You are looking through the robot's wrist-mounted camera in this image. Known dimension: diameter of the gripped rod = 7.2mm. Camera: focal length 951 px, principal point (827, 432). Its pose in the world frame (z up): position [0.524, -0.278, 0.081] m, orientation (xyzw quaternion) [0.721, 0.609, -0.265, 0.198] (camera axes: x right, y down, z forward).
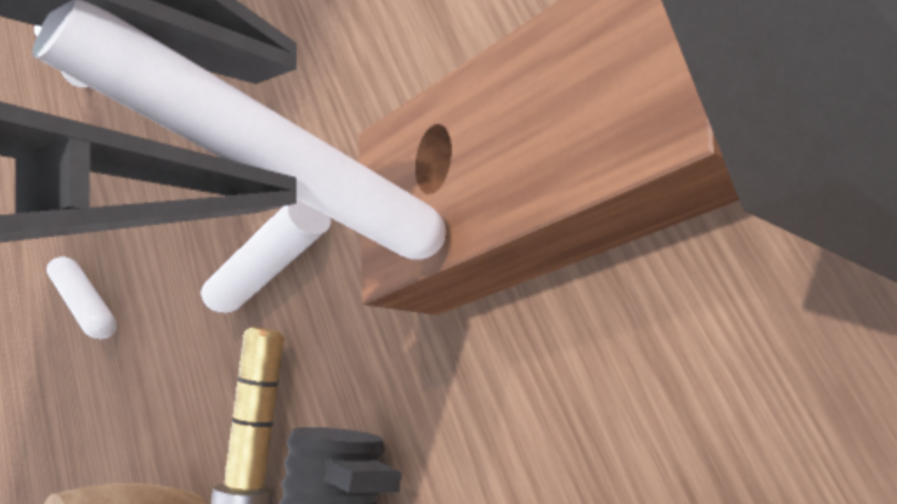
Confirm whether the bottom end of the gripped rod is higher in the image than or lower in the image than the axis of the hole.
Lower
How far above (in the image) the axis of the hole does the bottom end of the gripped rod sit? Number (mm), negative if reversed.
-10.4
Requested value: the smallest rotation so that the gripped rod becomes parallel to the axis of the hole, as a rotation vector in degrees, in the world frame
[9, 15, 0]
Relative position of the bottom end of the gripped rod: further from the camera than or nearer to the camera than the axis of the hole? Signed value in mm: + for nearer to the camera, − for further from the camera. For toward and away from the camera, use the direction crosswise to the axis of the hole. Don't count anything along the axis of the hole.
5.8
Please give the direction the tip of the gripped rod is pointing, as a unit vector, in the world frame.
[0.26, -0.16, -0.95]
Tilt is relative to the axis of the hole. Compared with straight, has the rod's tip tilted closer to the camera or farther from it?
Farther from the camera.
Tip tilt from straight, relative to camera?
2° away from the camera.
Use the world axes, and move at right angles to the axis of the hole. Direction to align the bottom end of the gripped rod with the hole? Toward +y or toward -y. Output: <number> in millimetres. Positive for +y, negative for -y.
-0.6
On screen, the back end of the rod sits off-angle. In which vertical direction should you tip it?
Down
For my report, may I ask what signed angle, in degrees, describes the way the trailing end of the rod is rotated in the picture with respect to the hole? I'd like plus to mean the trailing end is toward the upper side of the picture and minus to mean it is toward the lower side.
+17°
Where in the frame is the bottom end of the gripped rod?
(438, 243)
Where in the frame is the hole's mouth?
(433, 159)
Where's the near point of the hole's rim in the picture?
(450, 162)
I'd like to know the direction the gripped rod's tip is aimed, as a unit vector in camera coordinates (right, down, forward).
[0.50, 0.32, 0.80]
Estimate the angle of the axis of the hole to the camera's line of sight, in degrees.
63
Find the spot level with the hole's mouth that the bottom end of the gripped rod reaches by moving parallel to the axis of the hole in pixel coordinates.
(441, 244)
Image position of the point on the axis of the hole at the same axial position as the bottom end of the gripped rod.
(430, 158)
